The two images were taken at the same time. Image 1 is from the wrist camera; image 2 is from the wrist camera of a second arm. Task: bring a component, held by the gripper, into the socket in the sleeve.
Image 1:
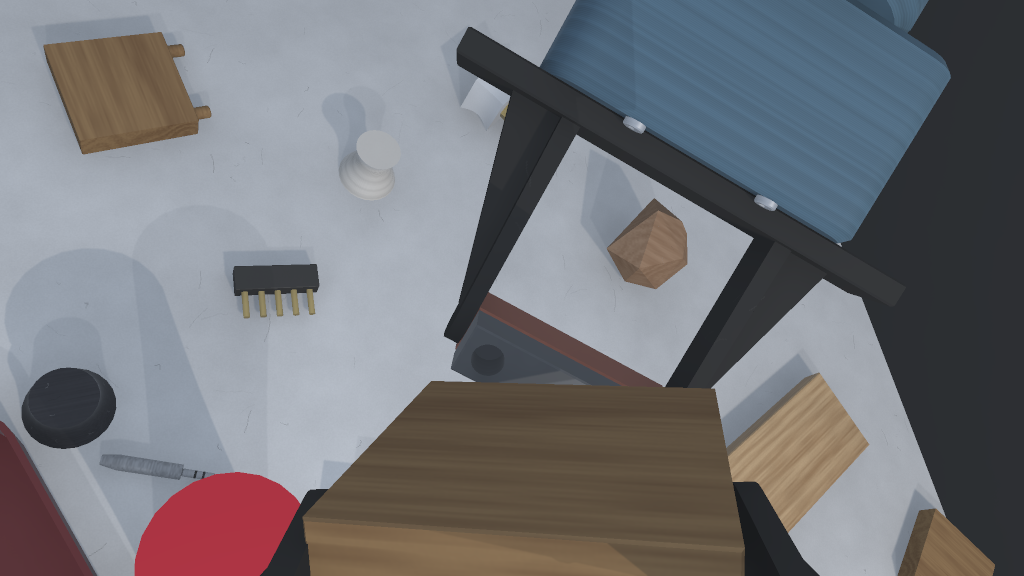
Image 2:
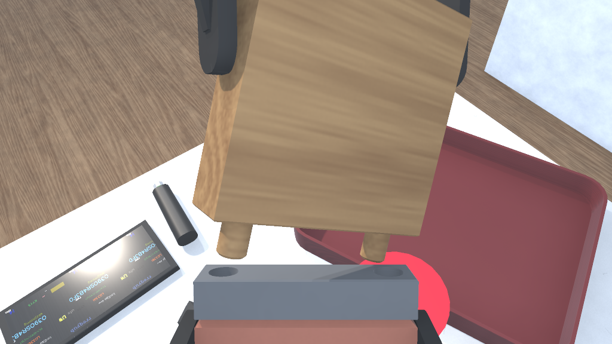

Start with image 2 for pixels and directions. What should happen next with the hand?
Tilt the component's back end 12 deg left, pivoting on its leading end. Twist it 33 deg clockwise, as seen from its back end. Shift the component 1 mm left and 3 mm away from the camera. Then slide it straight in.

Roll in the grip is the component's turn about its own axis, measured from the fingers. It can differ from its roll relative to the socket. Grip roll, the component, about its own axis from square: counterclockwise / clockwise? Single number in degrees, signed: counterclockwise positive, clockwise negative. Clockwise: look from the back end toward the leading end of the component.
1
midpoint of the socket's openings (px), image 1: [568, 402]
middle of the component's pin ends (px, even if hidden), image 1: [573, 399]
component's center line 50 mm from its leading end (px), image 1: [532, 519]
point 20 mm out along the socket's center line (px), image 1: [574, 449]
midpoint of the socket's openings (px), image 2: [305, 271]
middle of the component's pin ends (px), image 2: [308, 257]
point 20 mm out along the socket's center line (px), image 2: [305, 190]
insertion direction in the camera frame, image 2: [0.00, 1.00, 0.10]
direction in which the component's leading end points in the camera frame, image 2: [-0.21, 0.97, 0.09]
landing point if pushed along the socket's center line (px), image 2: [308, 275]
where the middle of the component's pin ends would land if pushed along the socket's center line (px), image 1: [572, 390]

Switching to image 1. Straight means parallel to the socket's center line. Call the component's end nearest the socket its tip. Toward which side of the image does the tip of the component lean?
Right

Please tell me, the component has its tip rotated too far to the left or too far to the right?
Too far to the right.
